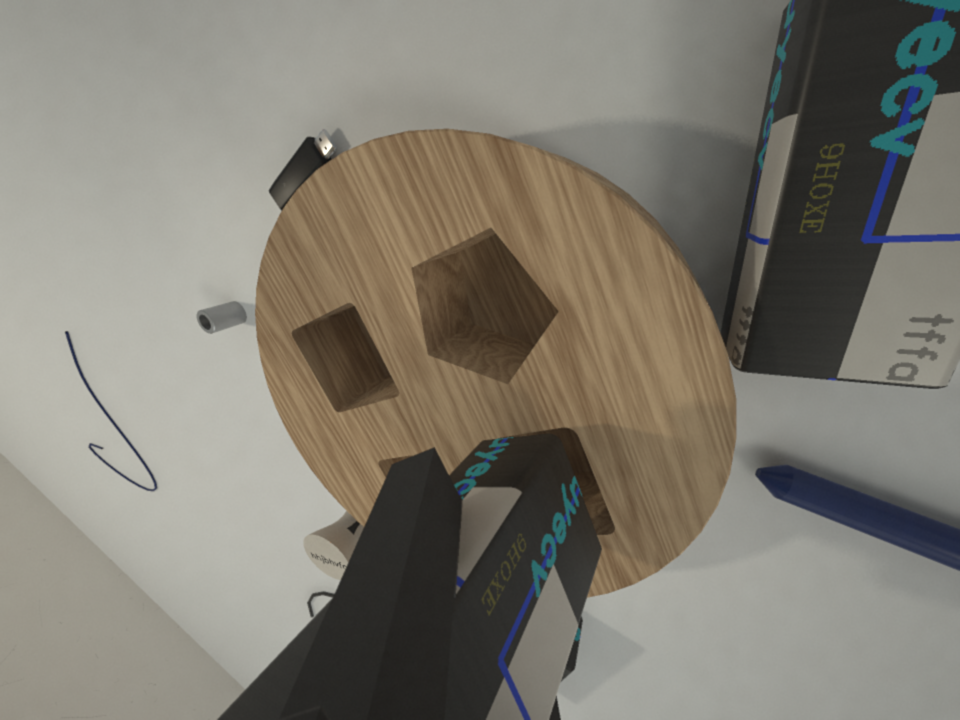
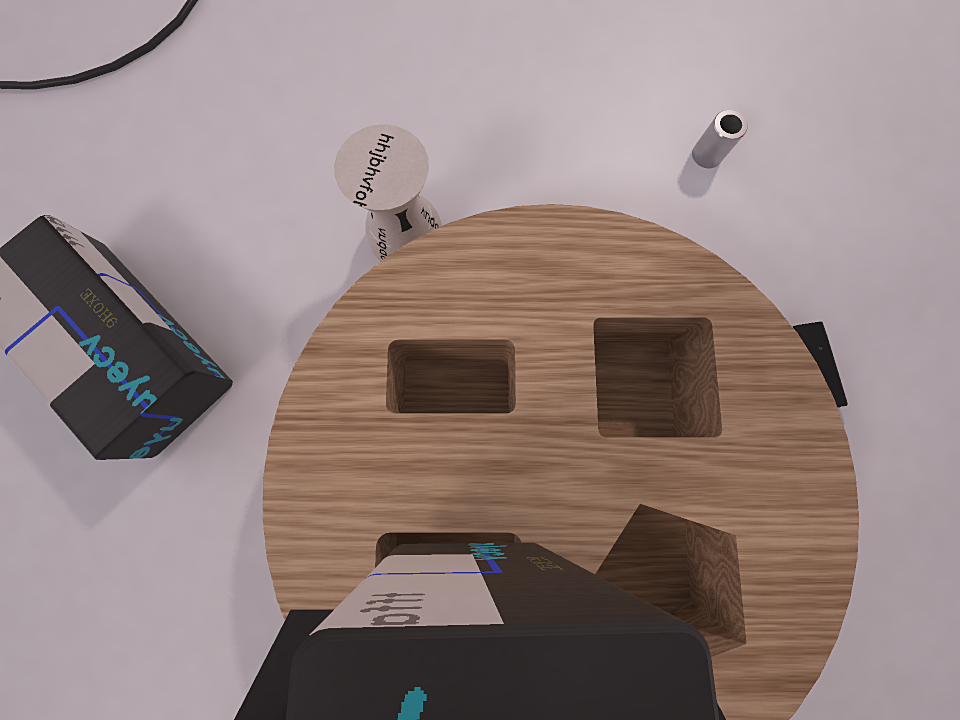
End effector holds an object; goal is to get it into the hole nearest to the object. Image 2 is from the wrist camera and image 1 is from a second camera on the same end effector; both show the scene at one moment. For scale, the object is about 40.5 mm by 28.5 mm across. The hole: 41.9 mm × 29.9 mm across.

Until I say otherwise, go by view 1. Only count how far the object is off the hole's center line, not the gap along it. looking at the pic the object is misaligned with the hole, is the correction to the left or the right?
to the right
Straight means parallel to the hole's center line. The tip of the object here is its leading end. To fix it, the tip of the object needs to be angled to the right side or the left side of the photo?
It needs to be angled to the left side.
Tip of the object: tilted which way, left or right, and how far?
7° to the right
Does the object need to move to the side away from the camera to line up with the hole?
Yes
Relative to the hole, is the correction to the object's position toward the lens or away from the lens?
Away from the lens
